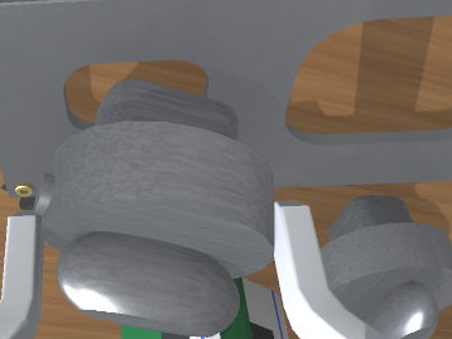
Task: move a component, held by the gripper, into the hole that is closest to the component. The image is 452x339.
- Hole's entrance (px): (135, 99)
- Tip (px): (166, 112)
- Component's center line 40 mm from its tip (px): (149, 288)
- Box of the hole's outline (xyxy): [63, 60, 207, 133]
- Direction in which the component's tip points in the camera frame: [0.14, -0.87, 0.47]
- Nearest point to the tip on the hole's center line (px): (137, 126)
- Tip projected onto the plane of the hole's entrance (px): (163, 85)

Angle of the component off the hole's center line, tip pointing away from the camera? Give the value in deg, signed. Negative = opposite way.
-9.4

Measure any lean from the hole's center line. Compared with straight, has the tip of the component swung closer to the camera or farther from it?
closer

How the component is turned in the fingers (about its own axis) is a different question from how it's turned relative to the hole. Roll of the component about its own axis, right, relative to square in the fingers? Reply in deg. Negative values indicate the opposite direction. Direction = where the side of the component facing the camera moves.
18.7

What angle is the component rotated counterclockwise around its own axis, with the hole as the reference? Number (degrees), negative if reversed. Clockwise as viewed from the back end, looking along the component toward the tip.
-19.5

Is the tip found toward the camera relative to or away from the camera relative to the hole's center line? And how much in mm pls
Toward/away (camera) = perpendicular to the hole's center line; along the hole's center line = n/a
Toward, 3.9 mm

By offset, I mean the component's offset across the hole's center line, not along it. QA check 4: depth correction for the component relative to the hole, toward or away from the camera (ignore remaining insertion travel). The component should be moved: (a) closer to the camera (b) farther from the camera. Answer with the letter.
b

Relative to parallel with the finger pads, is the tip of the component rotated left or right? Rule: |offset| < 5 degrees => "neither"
Right

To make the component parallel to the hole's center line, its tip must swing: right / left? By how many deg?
Left, 9.6 degrees

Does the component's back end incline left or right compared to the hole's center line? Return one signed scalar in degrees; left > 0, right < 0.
9.6

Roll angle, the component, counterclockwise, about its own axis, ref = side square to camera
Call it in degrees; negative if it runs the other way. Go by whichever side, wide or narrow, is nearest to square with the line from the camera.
-18.6
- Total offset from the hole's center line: 7.9 mm
